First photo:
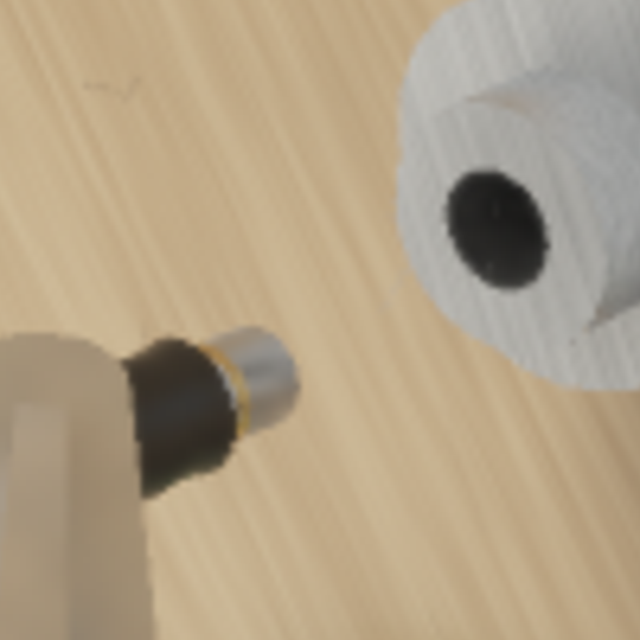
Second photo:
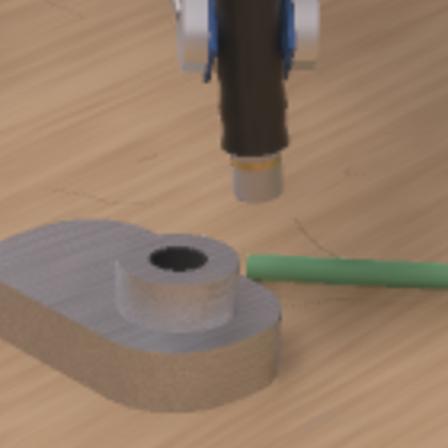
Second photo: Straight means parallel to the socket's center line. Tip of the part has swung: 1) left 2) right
2
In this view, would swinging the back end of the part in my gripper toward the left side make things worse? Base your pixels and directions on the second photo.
Yes
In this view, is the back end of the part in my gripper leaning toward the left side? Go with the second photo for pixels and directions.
Yes
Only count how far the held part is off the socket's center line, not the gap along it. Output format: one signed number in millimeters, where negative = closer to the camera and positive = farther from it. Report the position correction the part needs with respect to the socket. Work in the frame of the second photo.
6
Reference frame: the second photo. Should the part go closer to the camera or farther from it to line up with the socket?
Farther
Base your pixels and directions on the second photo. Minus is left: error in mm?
11 mm
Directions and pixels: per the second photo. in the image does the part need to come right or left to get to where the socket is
left
